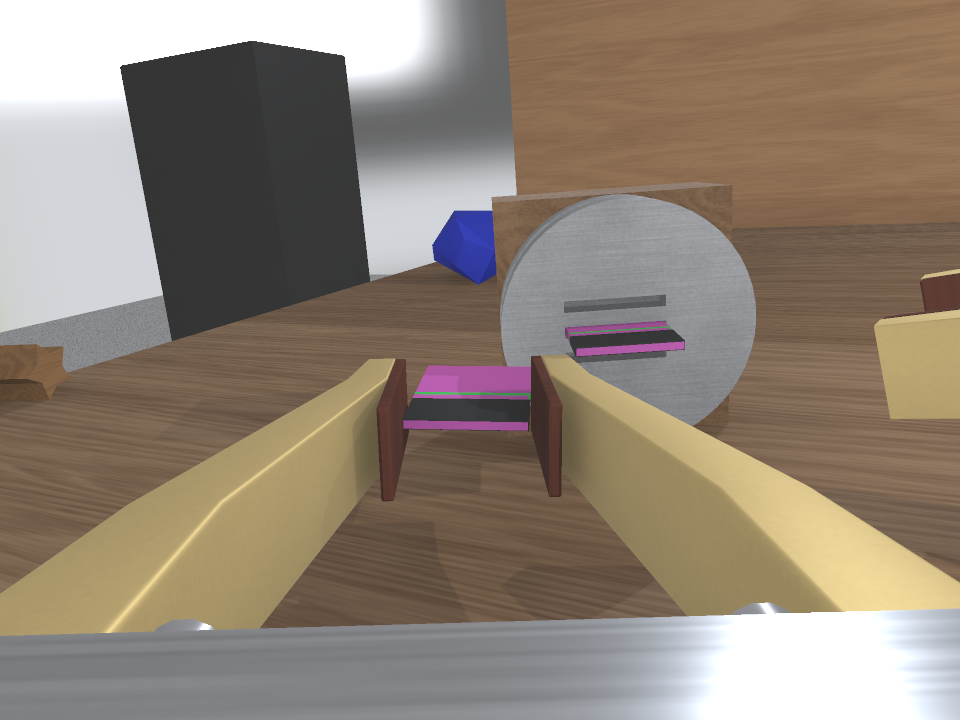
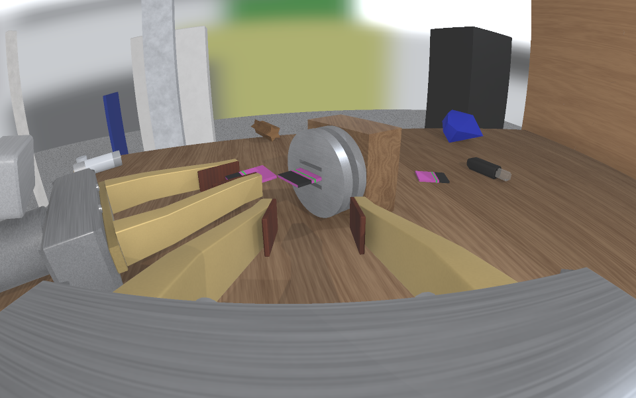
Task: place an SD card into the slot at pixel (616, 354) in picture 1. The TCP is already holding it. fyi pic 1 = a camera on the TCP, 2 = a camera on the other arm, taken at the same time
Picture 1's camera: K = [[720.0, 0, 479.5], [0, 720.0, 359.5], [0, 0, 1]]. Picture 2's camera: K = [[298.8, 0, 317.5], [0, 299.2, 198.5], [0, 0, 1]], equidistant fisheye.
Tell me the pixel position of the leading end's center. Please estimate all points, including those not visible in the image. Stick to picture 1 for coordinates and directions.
(480, 370)
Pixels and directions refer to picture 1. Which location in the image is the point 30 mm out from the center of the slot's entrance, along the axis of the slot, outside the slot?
(640, 391)
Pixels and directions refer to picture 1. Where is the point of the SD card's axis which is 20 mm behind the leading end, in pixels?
(471, 402)
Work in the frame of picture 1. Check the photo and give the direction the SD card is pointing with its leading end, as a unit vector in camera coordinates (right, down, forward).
[0.09, -0.31, 0.95]
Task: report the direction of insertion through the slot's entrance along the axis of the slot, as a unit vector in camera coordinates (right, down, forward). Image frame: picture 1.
[0.01, -0.26, 0.97]
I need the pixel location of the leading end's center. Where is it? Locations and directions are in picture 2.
(269, 171)
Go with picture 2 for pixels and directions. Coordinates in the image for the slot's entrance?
(310, 182)
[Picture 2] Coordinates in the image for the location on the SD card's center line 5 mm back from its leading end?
(263, 173)
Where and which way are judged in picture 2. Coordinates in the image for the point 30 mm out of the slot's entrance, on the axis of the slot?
(274, 194)
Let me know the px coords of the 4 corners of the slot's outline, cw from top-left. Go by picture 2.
(300, 175), (321, 186), (321, 189), (300, 179)
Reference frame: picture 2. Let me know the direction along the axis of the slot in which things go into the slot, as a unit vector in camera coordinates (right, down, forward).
[0.77, -0.28, 0.56]
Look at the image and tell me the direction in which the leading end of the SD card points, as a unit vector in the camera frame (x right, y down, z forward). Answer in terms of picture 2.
[0.82, -0.30, 0.48]
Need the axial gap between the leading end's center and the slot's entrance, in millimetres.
13 mm
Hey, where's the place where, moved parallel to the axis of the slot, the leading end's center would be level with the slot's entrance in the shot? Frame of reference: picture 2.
(284, 167)
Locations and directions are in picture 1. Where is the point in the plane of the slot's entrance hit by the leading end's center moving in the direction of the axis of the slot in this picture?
(480, 355)
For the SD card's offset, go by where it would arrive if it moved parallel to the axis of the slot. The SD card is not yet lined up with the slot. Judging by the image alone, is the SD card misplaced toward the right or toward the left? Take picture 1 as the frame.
Toward the left
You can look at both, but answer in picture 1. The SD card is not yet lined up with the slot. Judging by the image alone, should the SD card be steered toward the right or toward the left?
Toward the right
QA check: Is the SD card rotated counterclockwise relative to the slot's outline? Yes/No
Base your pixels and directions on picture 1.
No
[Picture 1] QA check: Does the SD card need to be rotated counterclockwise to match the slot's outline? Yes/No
Yes
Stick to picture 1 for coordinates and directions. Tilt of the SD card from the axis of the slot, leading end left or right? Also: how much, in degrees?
Right, 5°
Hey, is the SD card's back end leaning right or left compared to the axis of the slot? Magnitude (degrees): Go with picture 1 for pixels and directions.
Left, 5°
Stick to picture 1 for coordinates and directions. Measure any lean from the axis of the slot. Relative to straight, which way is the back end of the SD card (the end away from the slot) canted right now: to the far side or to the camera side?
Far side
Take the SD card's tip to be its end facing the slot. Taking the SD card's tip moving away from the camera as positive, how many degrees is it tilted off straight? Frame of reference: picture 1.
-2°
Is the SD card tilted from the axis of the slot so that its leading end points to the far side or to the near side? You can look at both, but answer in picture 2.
Near side
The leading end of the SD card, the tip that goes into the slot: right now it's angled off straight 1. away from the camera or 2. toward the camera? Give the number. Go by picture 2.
2
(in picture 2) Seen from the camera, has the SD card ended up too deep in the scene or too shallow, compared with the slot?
Too deep
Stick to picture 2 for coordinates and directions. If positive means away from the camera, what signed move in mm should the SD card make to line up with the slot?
-29 mm
